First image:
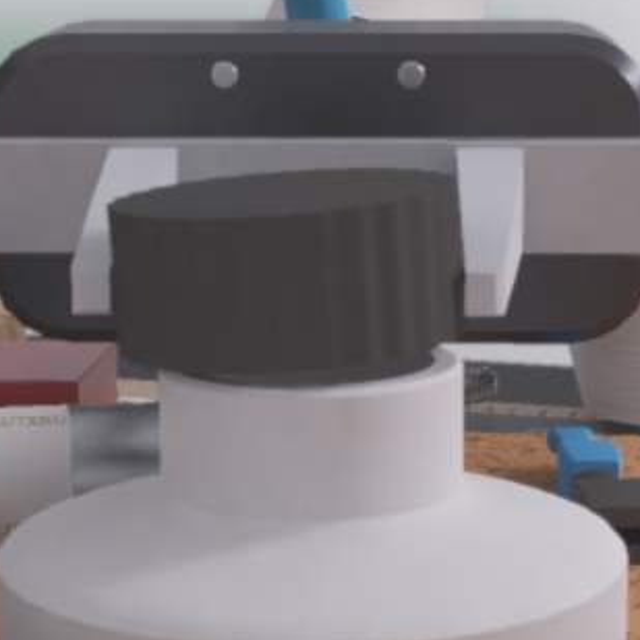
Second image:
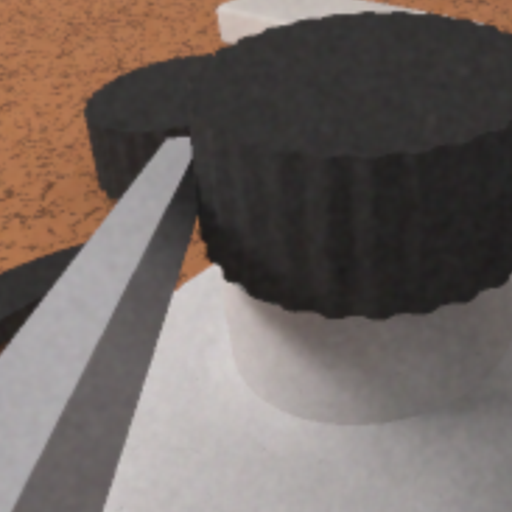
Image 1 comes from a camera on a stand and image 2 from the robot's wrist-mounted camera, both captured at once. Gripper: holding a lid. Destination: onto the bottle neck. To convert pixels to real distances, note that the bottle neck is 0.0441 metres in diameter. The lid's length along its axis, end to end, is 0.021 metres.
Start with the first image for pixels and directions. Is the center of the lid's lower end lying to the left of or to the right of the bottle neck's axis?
left
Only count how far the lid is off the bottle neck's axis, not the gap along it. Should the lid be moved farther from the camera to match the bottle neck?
No
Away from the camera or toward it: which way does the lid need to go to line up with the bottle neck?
toward
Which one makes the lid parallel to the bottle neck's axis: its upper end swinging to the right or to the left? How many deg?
right, 4 degrees
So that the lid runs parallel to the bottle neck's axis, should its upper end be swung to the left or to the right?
right
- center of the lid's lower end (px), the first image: [294, 338]
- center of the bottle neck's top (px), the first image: [311, 359]
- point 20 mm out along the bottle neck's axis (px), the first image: [310, 222]
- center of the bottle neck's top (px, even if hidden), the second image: [360, 212]
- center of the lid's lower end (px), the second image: [375, 207]
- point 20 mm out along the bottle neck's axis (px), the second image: [344, 90]
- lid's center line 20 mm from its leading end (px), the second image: [369, 80]
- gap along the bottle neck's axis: 3 mm
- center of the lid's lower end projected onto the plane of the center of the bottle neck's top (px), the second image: [377, 222]
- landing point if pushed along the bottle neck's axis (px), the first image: [294, 355]
